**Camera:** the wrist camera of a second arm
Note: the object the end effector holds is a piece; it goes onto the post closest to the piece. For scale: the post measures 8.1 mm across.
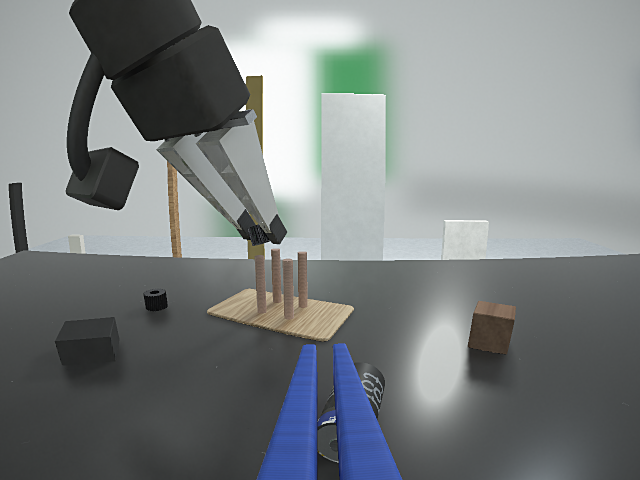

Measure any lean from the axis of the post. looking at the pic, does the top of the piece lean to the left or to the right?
left
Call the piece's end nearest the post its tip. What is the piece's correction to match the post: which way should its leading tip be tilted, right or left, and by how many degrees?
Left, 15 degrees
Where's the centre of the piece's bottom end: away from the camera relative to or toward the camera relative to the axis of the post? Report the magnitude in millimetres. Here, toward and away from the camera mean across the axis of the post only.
Unclear from this view: probably between 0.0 mm and 14.0 mm away. I'd look again from closer, or from another side.
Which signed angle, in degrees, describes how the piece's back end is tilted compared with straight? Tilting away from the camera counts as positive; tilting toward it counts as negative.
+17°
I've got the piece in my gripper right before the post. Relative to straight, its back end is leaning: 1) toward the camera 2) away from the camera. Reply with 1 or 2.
2
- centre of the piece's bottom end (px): (265,242)
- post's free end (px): (259,256)
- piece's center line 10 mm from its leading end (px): (261,230)
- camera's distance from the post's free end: 28.5 cm
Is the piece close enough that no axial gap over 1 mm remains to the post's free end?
no
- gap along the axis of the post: 10.6 mm
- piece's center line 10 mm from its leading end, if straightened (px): (264,230)
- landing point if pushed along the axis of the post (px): (265,254)
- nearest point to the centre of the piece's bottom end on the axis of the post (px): (258,243)
